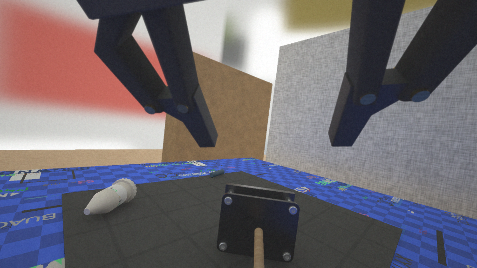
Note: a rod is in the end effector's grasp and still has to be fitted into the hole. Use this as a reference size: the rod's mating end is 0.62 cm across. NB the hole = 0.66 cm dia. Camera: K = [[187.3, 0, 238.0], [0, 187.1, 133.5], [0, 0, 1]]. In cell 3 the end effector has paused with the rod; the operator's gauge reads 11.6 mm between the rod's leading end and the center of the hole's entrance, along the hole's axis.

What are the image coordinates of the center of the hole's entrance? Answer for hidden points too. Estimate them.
(248, 219)
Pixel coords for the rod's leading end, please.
(258, 231)
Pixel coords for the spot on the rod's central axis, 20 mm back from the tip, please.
(258, 250)
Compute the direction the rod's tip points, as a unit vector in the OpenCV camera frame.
[0.10, -0.13, 0.99]
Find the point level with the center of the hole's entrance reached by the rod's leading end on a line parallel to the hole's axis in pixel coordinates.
(258, 223)
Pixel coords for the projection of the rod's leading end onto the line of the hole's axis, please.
(248, 227)
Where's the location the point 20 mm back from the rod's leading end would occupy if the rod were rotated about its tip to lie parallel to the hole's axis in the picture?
(259, 248)
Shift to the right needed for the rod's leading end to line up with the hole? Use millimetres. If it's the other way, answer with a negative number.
-7.6
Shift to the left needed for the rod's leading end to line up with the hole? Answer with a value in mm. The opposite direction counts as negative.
7.6
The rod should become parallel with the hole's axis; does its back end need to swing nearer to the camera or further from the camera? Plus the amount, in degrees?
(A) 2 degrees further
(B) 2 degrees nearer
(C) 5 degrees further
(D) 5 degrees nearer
D
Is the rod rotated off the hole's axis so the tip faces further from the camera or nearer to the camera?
Nearer
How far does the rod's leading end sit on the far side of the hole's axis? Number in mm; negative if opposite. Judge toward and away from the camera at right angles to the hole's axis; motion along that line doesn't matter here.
2.9
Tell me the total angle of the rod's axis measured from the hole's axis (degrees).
6 degrees
